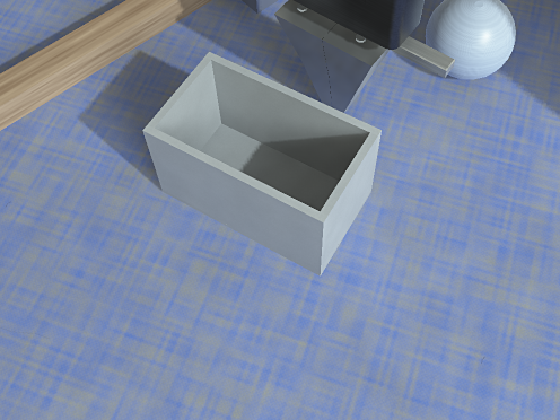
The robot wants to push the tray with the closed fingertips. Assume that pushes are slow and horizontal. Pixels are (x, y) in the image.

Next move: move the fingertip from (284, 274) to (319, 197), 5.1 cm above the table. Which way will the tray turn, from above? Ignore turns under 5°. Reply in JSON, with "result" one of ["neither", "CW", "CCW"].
{"result": "CCW"}
